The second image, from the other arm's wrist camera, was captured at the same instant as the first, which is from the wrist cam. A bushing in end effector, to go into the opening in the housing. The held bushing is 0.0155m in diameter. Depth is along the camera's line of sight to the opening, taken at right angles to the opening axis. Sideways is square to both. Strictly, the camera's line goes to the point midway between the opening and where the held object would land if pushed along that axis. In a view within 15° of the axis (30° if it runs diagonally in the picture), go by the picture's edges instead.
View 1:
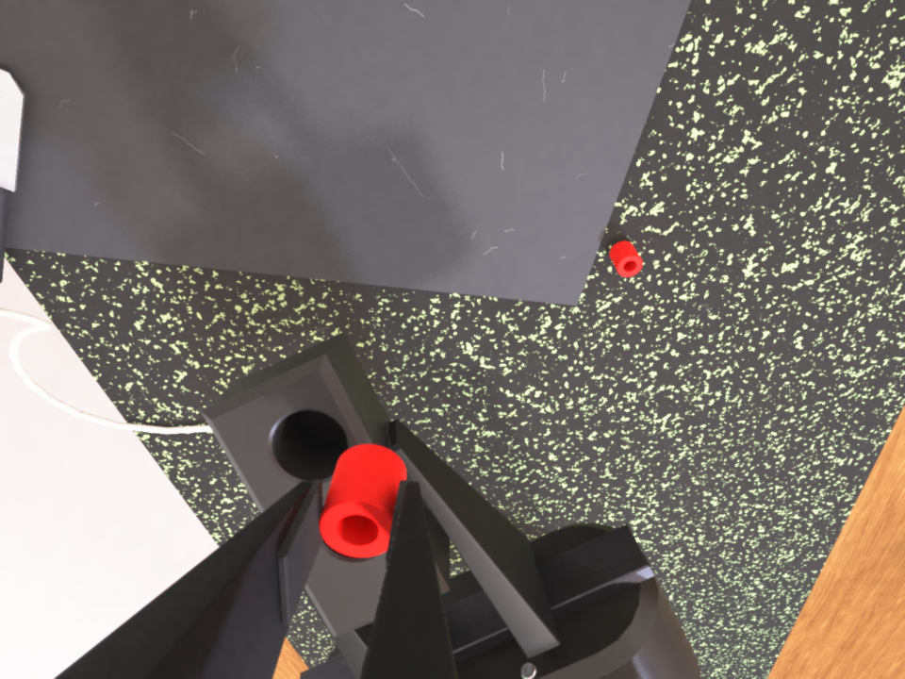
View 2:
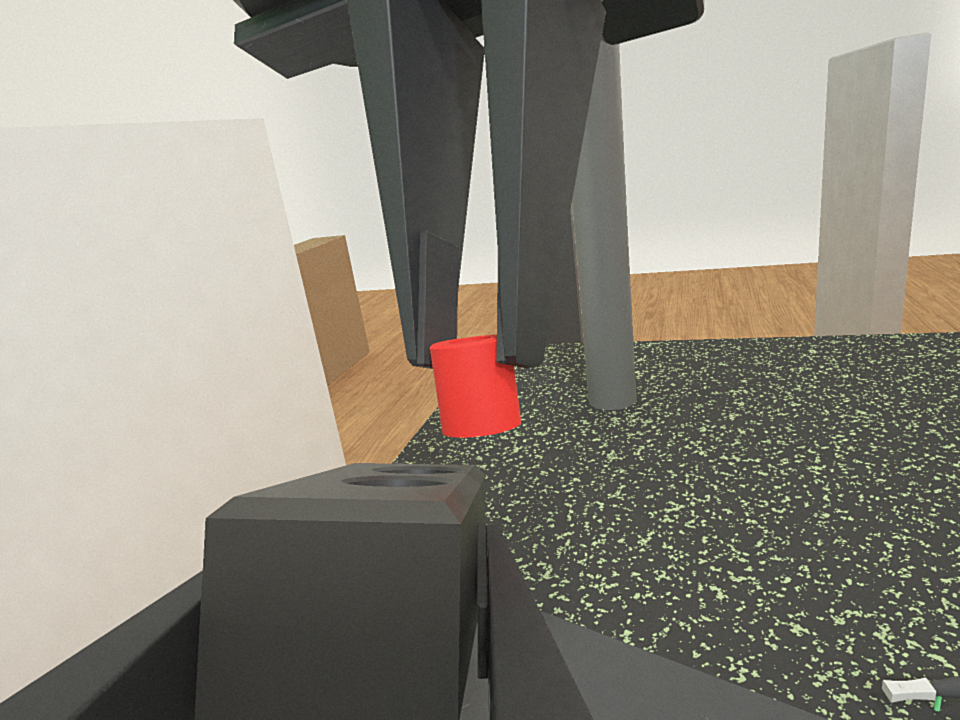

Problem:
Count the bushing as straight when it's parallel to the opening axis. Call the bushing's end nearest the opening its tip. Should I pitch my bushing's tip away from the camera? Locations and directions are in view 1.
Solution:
Yes.
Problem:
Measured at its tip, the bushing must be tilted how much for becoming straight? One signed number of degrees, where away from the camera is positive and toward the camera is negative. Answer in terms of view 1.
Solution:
+14°
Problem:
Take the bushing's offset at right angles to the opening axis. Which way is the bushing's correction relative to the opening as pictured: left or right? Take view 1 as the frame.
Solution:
Left
